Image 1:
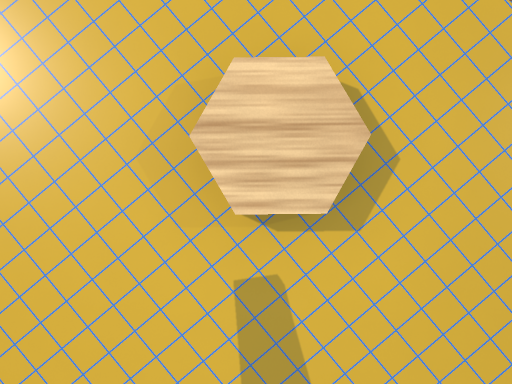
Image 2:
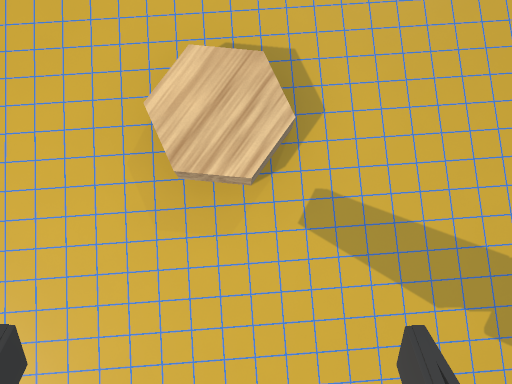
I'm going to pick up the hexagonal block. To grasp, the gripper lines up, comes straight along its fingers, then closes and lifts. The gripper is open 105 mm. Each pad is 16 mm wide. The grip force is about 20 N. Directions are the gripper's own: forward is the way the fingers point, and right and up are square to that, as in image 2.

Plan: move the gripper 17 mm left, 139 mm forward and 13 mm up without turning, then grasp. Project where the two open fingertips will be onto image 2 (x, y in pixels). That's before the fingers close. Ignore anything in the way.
(88, 109) and (299, 111)

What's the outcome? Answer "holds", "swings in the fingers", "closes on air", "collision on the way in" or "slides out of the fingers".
holds

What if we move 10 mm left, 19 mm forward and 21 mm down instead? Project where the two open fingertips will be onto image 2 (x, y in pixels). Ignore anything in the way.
(29, 345) and (346, 345)

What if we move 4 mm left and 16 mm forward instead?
(28, 304) and (373, 305)

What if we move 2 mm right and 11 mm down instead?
(37, 371) and (400, 372)

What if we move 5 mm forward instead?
(29, 330) and (395, 331)
